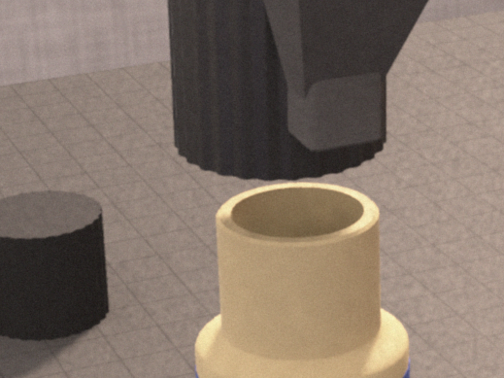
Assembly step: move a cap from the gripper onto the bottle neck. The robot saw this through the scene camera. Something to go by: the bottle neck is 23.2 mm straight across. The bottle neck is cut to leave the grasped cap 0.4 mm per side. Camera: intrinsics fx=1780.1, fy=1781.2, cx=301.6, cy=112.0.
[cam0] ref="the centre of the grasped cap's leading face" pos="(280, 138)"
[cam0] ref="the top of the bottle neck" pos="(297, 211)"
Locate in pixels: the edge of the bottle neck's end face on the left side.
(219, 214)
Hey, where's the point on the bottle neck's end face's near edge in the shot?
(298, 242)
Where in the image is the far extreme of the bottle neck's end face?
(296, 182)
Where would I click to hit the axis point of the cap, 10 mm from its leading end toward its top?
(278, 71)
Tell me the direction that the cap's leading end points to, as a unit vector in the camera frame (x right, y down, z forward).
[0.02, 0.93, 0.36]
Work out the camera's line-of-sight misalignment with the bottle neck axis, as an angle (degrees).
68°
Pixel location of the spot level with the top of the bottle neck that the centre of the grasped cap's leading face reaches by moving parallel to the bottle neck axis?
(283, 212)
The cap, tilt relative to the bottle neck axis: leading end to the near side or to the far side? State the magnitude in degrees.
far side, 2°
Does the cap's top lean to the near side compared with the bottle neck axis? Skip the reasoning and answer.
yes
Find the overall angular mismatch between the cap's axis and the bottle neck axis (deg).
2°
